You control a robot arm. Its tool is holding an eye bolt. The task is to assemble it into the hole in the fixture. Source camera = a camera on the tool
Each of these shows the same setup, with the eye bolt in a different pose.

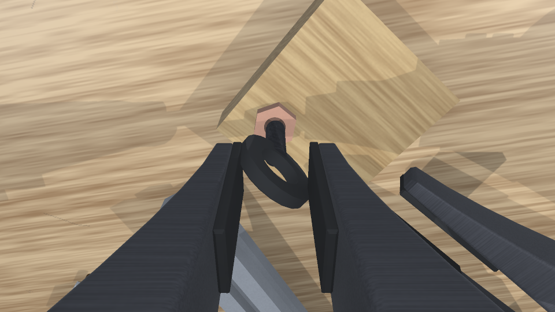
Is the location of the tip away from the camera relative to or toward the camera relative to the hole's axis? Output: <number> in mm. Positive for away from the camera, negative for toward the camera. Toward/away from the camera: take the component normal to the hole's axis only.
0
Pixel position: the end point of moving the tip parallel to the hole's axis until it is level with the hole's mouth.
(275, 128)

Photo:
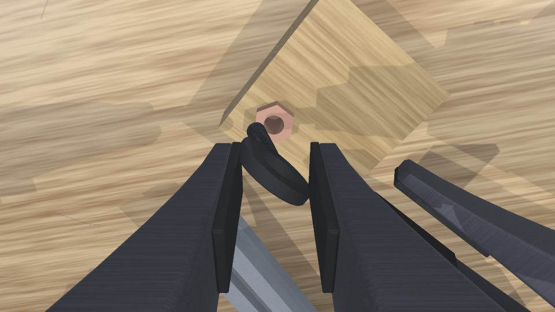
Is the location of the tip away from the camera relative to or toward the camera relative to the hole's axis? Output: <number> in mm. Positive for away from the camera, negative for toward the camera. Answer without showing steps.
0
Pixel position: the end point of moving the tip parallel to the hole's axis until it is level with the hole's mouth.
(256, 122)

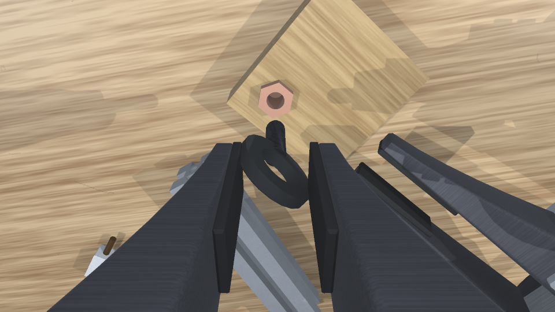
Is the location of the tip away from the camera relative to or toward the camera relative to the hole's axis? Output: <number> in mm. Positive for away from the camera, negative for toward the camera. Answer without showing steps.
0
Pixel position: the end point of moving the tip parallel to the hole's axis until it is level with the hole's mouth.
(275, 100)

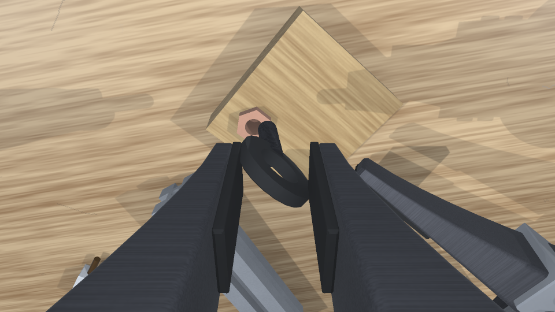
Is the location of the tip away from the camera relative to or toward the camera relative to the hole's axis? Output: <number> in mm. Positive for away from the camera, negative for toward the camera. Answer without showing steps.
-10
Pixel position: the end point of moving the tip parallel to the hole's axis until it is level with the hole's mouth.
(266, 102)

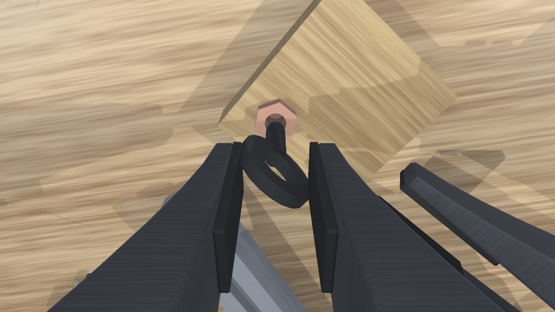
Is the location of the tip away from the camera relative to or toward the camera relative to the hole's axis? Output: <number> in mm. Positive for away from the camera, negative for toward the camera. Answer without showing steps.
2
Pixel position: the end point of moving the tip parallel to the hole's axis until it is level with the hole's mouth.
(275, 128)

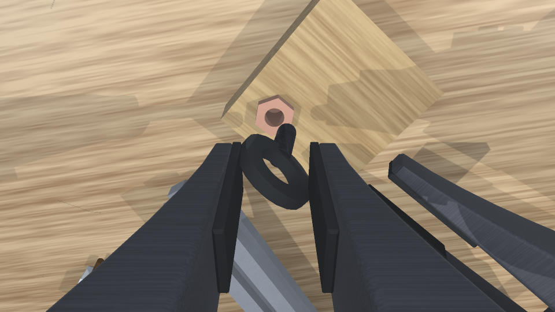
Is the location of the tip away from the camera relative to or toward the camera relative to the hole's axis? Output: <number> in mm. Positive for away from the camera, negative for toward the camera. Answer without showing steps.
0
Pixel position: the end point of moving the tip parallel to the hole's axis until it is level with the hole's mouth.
(286, 117)

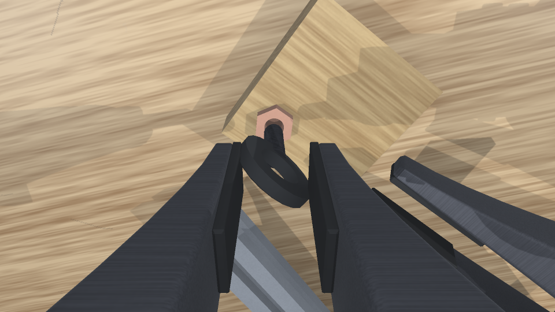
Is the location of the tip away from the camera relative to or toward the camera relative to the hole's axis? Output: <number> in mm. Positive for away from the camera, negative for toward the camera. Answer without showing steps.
-3
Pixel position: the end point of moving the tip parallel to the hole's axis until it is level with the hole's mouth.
(273, 119)
